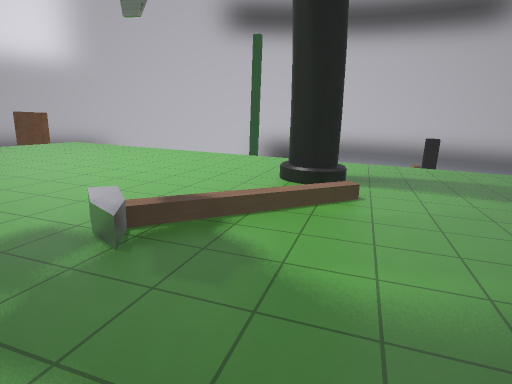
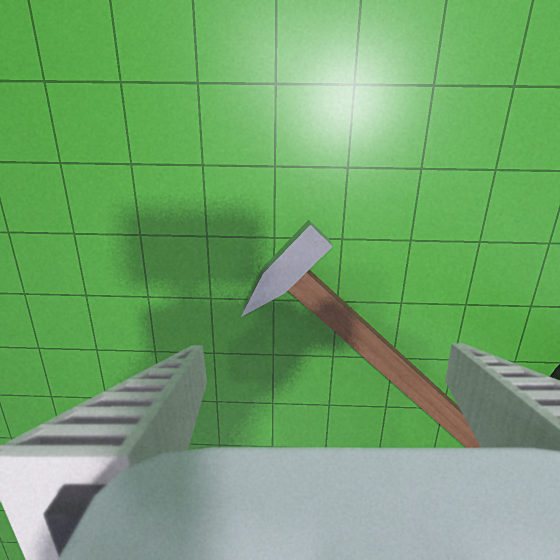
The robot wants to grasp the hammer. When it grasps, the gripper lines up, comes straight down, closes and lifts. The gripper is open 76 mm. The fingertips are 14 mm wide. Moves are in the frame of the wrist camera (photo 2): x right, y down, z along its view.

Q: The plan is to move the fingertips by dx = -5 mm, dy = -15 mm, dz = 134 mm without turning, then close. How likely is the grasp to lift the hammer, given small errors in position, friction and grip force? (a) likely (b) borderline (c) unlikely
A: b
